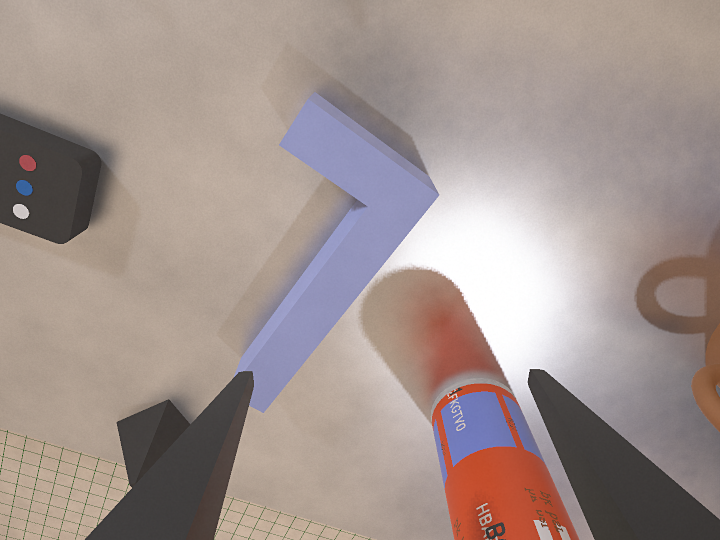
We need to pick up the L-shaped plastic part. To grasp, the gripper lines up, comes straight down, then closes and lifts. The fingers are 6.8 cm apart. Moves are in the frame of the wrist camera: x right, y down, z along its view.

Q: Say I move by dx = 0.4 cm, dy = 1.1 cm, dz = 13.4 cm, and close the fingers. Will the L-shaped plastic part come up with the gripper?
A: No.
